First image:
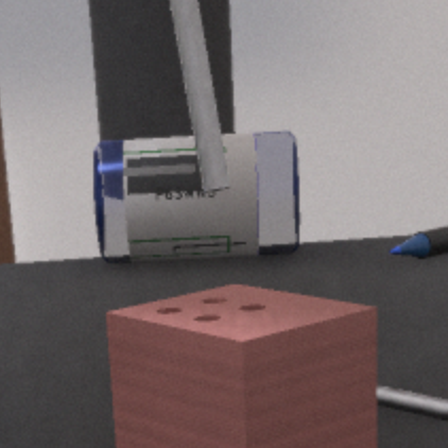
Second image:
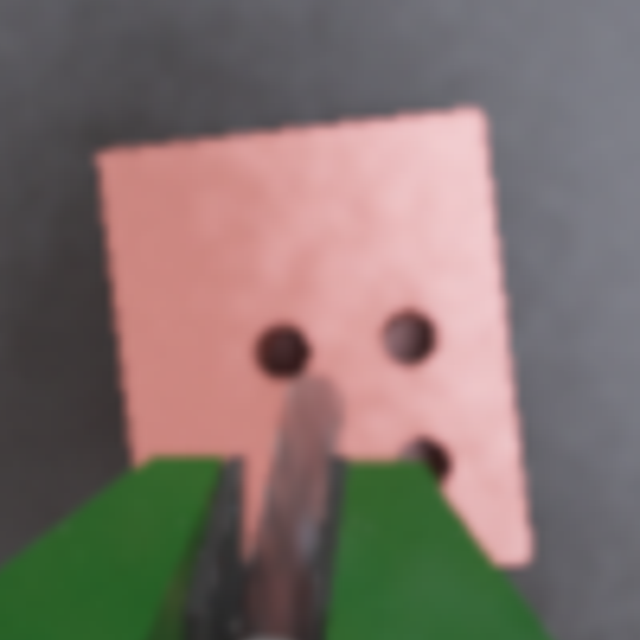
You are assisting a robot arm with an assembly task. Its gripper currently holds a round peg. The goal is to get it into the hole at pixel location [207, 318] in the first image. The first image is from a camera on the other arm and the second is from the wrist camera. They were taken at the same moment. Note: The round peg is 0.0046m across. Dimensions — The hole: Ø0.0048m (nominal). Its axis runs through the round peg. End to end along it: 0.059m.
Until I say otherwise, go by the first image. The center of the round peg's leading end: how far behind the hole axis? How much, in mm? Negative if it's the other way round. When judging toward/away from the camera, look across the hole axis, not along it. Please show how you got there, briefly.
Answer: Lower end at x=217, y=189, hole at x=207, y=318
Gap along the axis ≈ 20.2 mm
Pushed straight in, it lands at x=222, y=307
Its miss has a component of 10.3 px away from the viewer
Scale that way ≈ 1.22 px/mm
Offset = 10.3 / 1.22 = 8.4 mm
So: 8.4
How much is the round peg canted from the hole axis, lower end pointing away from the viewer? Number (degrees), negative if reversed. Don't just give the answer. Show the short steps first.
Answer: If it were straight, the round peg would be seen about 83° from end-on
It's seen about 95° from end-on
Its upper end leans 95 - 83 = 12° away from the viewer, so its lower end points toward the viewer
So: -12
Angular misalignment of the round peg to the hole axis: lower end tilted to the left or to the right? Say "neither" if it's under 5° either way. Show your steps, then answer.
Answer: Lower end at x=217, y=189
20 mm back along its center line: x=195, y=69
If it were straight, that would be at x=211, y=65
The difference has a component of 15.9 px to the left
At about 6.02 px/mm, that's 15.9 / 6.02 = 2.6 mm
Its upper end leans asin(2.6 / 20) = 7° that way, so its lower end points to the right
So: right
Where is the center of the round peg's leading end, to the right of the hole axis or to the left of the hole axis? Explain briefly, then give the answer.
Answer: Lower end at x=217, y=189, hole at x=207, y=318
Gap along the axis ≈ 20.2 mm
Pushed straight in, it lands at x=222, y=307
Its miss has a component of 15.6 px to the right
Scale that way ≈ 5.8 px/mm
Offset = 15.6 / 5.8 = 2.7 mm
So: right
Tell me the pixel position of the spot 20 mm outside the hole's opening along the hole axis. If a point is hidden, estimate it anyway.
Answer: x=201, y=198
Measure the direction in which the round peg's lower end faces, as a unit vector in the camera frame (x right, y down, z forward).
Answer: [0.18, 0.97, 0.15]
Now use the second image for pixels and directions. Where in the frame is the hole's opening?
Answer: x=409, y=337
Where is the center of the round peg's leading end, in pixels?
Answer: x=314, y=403
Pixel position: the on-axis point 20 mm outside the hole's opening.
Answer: x=411, y=327
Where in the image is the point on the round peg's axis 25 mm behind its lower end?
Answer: x=299, y=497
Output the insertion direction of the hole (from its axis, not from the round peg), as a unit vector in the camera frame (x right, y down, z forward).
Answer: [0.00, -0.04, 1.00]
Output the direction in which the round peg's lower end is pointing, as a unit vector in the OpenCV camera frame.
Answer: [0.01, -0.28, 0.96]
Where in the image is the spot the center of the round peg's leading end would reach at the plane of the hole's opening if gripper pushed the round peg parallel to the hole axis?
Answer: x=323, y=407
